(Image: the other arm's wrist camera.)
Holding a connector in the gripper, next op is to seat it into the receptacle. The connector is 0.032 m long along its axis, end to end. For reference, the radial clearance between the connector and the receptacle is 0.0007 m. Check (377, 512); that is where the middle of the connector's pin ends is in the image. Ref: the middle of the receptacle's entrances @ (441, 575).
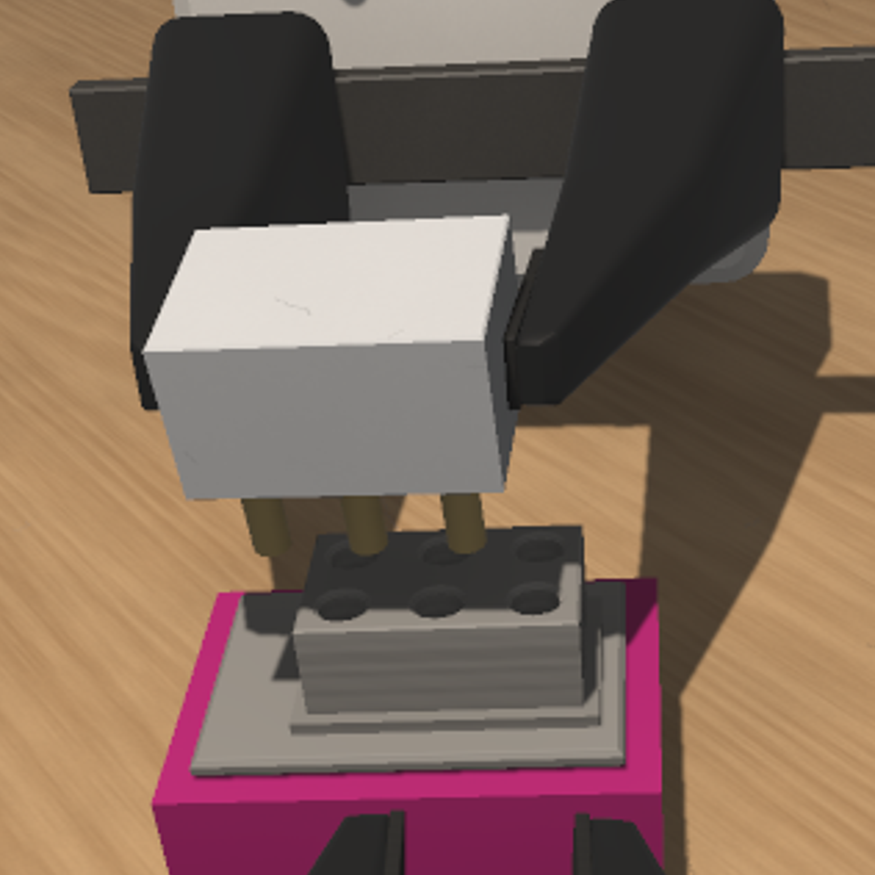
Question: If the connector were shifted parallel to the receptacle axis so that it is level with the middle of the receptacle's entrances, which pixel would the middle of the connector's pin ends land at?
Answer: (385, 578)
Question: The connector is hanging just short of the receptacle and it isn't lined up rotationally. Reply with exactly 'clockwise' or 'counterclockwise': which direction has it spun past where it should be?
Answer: clockwise
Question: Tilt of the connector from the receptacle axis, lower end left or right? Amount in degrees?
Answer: right, 3°
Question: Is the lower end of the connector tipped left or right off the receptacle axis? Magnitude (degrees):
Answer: right, 3°
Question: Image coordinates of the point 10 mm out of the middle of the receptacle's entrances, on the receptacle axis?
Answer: (434, 505)
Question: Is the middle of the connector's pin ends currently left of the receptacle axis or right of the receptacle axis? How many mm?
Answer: left, 7.1 mm
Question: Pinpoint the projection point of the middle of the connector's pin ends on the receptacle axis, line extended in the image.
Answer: (434, 508)
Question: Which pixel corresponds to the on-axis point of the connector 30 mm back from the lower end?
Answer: (333, 293)
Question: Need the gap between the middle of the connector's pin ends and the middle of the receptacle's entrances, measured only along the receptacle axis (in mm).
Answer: 9.5 mm
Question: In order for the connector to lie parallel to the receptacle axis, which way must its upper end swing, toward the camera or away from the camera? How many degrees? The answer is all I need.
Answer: away, 7°
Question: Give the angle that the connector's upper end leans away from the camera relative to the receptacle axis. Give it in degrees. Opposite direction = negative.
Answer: -7
